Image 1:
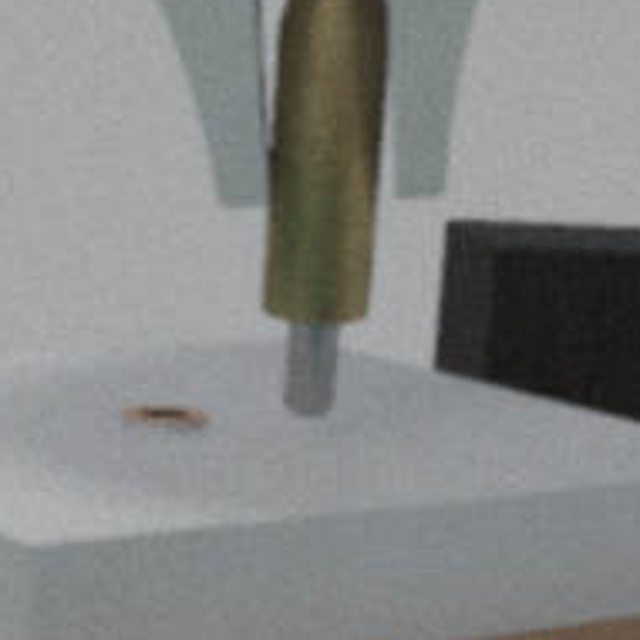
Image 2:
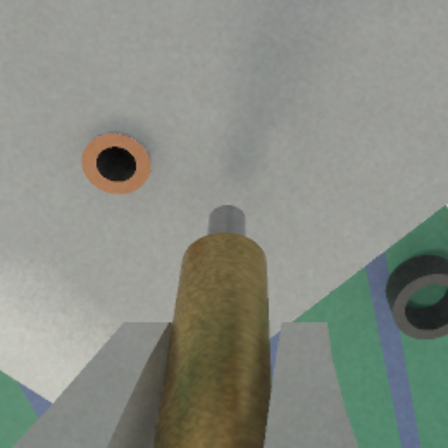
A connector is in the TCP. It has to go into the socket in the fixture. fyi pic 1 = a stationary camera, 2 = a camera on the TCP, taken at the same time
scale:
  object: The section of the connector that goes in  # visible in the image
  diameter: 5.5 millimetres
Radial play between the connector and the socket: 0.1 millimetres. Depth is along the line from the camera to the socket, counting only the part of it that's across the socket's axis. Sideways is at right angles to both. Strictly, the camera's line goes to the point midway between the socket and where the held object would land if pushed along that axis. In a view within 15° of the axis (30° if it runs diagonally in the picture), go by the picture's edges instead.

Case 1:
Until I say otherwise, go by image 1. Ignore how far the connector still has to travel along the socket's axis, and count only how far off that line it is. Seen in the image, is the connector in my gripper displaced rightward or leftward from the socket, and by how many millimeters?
Rightward, 15.4 mm

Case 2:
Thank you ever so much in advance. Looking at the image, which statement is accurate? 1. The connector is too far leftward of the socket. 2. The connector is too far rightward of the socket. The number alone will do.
2

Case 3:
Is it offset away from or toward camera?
Toward

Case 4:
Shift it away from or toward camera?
Away

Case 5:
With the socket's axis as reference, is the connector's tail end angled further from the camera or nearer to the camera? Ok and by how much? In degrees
Nearer, 8°

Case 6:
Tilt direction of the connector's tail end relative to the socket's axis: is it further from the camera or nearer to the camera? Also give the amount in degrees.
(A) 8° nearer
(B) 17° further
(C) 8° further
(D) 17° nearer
A
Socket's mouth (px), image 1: (164, 413)
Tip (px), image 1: (307, 411)
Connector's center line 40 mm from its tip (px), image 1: (335, 22)
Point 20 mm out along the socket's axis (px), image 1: (174, 227)
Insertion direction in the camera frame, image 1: [-0.06, 0.93, 0.35]
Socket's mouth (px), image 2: (116, 164)
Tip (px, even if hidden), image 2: (227, 216)
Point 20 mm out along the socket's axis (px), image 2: (76, 234)
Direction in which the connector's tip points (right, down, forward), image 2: [-0.12, -0.51, 0.85]
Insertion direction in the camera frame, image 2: [-0.12, -0.39, 0.91]
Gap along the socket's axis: 2.8 mm
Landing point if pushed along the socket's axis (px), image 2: (228, 207)
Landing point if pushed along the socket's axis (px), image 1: (305, 437)
